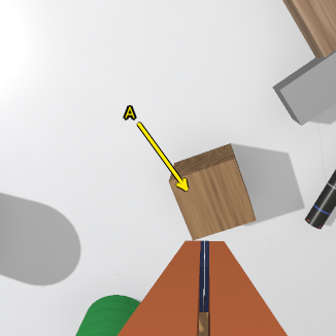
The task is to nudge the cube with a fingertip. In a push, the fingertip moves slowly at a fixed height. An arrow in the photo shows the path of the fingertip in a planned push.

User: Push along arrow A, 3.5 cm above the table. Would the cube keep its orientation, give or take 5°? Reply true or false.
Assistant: false
